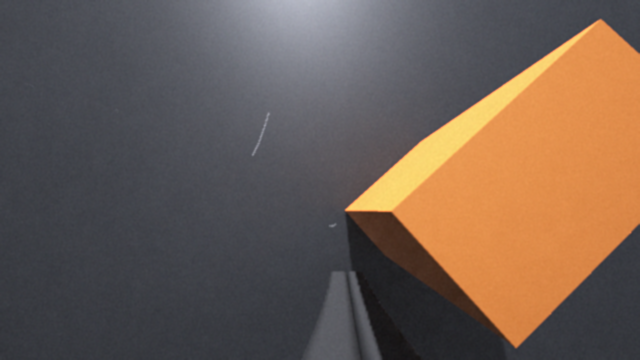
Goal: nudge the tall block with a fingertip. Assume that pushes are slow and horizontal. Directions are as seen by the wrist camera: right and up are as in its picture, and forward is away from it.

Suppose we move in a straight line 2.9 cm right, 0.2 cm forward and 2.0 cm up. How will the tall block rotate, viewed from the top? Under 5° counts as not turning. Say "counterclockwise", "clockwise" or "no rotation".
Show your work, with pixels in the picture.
The push goes from (346, 287) to (418, 236).
In the picture, it goes mostly right.
The center of mass is at (443, 190). Projected to the push's height, it's at (410, 195).
The push's line passes below the center of mass.
Pushing right, below the center of mass, turns it counterclockwise.
Answer: counterclockwise

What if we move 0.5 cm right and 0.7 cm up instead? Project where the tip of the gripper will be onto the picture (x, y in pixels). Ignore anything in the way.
(360, 268)

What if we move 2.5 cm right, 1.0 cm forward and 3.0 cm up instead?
(401, 207)
